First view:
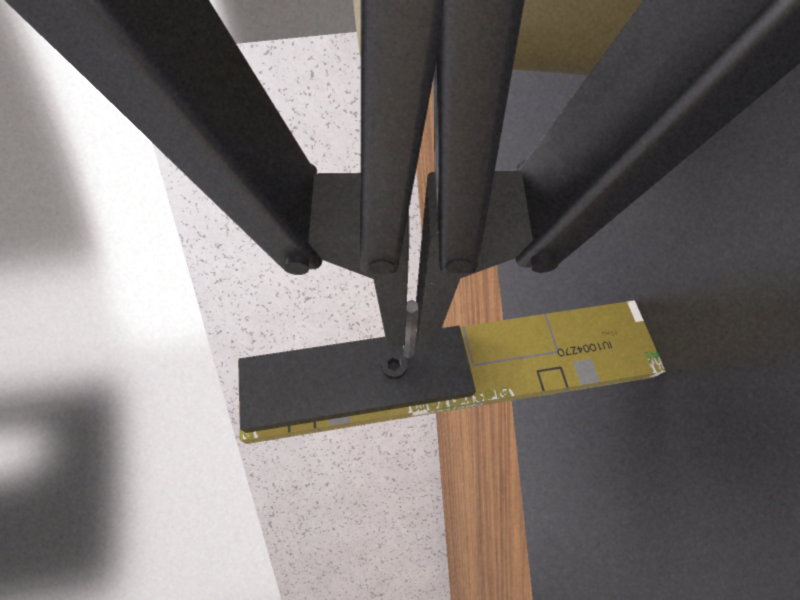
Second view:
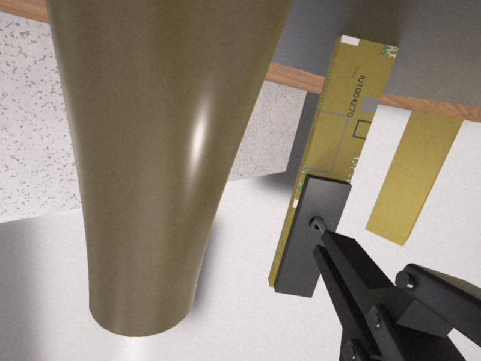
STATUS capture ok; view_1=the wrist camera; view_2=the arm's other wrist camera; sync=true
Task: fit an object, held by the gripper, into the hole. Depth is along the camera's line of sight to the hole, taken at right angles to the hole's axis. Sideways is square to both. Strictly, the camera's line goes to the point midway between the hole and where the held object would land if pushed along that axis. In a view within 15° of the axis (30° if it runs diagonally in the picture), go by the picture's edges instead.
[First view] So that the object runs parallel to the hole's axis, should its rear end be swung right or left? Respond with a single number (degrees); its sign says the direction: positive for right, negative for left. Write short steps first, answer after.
Tip at (408, 353)
30 mm back along its center line: (411, 319)
If it were straight, that would be at (413, 318)
The difference has a component of 2.5 px left
At about 3.57 px/mm, that's 2.5 / 3.57 = 0.7 mm
Its rear end leans asin(0.7 / 30) = 1° that way, so its tip points right
Answer: +1
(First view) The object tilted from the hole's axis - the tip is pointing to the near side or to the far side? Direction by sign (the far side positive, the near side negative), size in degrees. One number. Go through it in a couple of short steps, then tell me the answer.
If it were straight, the object would be seen about 19° from end-on
It's seen about 19° from end-on
Its rear end leans 19 - 19 = 0°
Answer: 0
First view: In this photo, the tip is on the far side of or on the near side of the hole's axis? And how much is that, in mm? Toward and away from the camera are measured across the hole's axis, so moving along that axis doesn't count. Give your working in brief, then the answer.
The first view: tip at (408, 353), hole at (394, 363)
The second view: tip at (318, 218), hole at (318, 226)
Let g be the gap along the axis, d the offset away from the first view's camera, and s the offset to the right in the first view
s ≈ 4.5 mm
In the first view it looks 3.8 mm out along the axis: 0.3 g + 0.95 d - 0.05 s = 3.8
In the second view it looks -3.7 mm out along the axis: 0.55 g - 0.72 d - 0.42 s = -3.7
Solving: g = 1.6 mm, d = 3.7 mm
Answer: 3.7 mm to the far side
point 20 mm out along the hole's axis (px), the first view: (395, 343)
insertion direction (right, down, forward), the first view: [-0.01, 0.43, 0.90]
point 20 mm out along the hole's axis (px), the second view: (330, 245)
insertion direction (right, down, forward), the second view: [-0.01, -0.33, 0.94]
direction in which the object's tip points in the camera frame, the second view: [0.00, -0.36, 0.93]
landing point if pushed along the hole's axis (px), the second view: (317, 217)
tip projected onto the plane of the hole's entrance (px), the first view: (408, 354)
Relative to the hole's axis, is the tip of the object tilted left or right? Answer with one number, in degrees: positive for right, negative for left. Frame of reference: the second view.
+1
